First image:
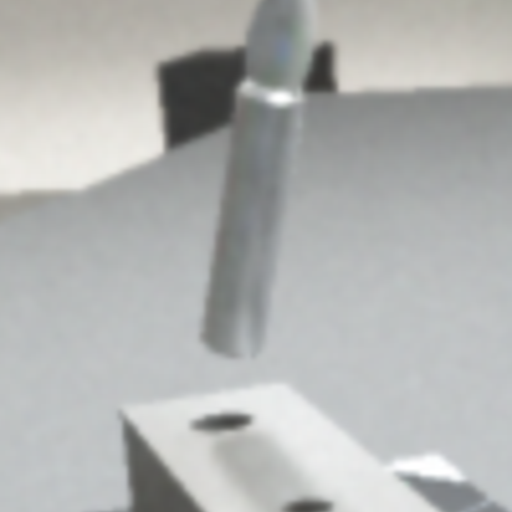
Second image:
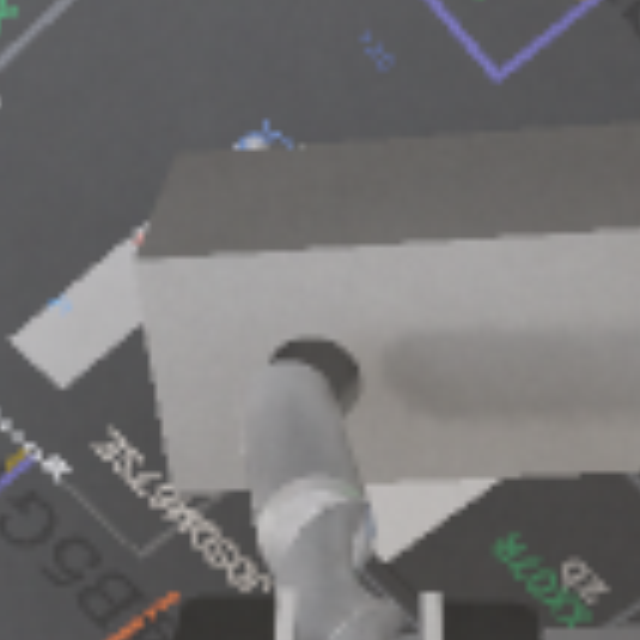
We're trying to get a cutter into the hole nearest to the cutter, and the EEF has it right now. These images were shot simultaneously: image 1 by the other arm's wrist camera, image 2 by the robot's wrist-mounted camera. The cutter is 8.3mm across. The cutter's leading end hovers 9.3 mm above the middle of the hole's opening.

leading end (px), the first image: [231, 348]
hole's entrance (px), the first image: [221, 422]
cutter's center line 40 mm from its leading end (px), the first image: [280, 38]
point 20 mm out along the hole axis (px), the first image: [207, 269]
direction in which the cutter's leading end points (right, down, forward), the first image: [-0.14, 0.88, 0.45]
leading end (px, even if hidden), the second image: [286, 406]
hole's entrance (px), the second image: [313, 381]
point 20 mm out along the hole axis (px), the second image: [288, 494]
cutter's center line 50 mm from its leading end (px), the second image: [337, 616]
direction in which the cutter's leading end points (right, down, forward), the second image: [-0.10, -0.37, 0.92]
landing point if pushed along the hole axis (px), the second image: [297, 357]
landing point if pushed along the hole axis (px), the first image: [237, 417]
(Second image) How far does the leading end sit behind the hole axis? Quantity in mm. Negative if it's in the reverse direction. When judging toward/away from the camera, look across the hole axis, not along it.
-1.9
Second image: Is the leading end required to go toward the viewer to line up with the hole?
no
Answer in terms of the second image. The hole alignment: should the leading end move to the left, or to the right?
right
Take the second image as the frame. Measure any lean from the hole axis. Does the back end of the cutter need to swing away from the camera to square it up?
Yes
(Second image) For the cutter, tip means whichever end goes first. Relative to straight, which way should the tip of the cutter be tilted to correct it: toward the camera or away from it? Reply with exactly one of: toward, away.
toward
